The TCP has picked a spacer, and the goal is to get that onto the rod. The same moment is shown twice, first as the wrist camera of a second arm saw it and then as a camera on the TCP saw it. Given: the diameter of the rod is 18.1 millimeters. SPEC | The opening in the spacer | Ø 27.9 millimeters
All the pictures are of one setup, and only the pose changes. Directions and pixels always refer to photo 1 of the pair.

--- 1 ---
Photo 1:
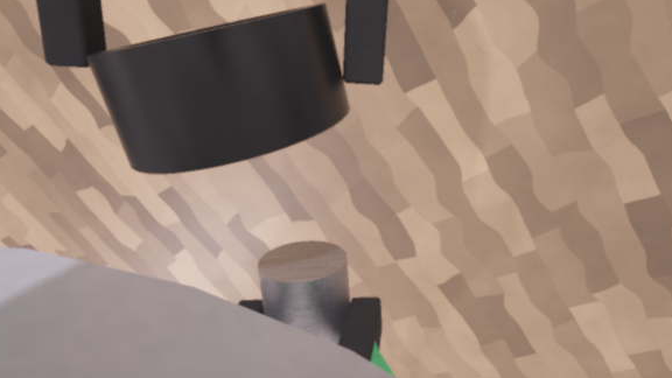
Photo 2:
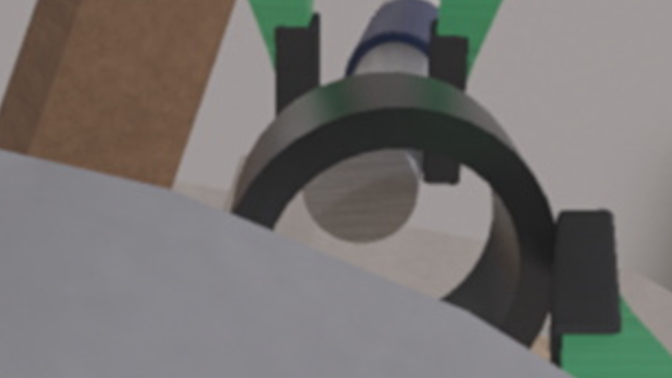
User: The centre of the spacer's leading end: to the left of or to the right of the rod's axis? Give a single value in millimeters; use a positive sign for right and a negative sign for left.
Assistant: -8
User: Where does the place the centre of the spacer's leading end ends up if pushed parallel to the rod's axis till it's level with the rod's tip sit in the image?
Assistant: (263, 279)

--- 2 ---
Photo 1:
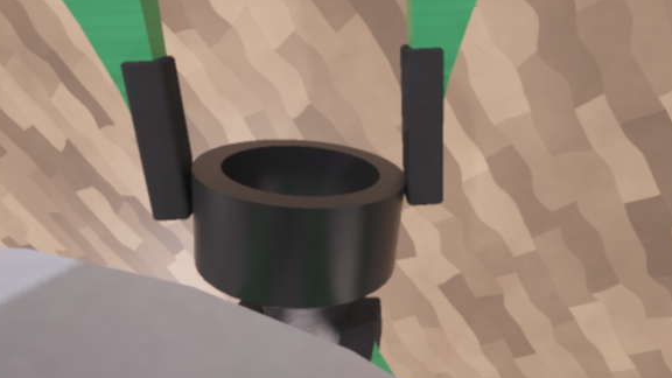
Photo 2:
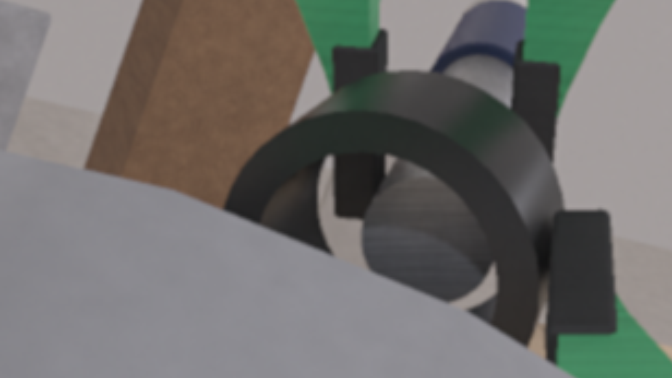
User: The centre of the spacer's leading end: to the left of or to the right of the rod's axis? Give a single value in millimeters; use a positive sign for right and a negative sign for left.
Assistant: -1
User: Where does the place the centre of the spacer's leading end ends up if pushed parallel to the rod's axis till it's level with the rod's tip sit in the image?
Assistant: (299, 274)
